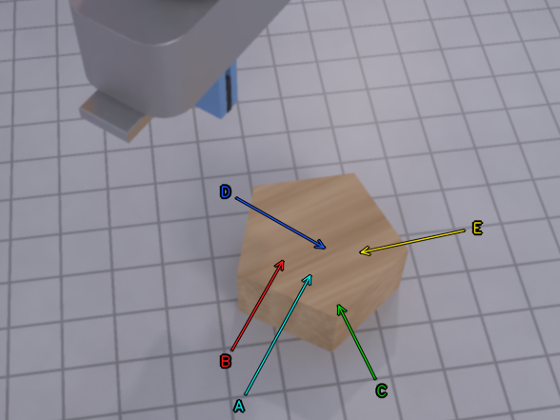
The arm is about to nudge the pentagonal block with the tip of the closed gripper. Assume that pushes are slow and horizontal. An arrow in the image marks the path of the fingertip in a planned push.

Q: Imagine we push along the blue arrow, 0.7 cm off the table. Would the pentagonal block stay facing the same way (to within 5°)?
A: No
